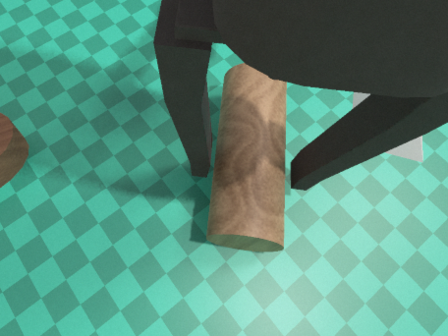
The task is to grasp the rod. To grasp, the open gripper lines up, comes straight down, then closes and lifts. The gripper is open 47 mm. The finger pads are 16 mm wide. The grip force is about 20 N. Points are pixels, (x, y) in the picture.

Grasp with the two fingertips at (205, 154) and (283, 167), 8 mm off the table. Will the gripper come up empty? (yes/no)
no
